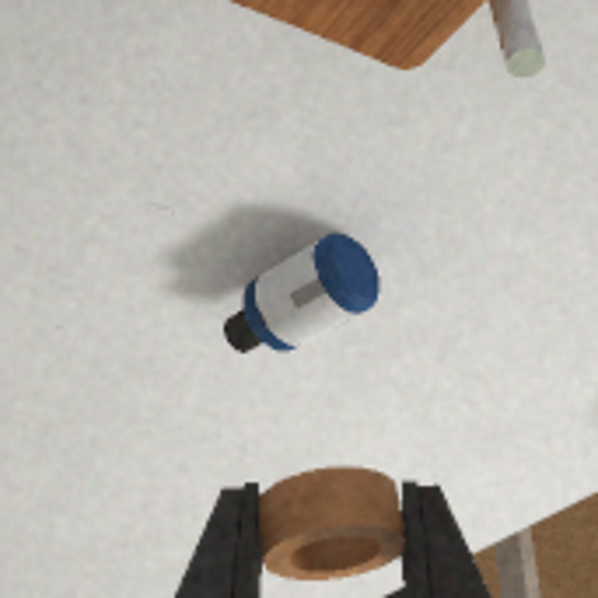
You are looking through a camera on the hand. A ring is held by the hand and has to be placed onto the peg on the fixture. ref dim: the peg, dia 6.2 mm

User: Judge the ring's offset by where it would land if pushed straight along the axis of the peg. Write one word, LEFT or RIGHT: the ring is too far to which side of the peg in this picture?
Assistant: LEFT

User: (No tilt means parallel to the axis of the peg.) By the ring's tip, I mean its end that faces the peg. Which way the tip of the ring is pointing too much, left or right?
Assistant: It points too much to the left.

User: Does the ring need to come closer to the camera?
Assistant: Yes.
